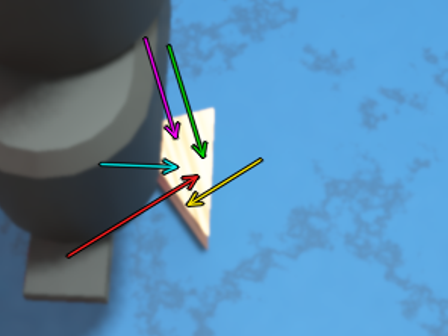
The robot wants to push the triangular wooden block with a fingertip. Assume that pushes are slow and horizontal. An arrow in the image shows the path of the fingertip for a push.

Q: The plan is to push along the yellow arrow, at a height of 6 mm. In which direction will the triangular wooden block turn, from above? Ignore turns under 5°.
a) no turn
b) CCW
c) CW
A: c

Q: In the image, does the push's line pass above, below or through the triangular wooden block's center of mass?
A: Below it

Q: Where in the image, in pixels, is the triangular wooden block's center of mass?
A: [184, 165]

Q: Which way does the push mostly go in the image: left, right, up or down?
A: left
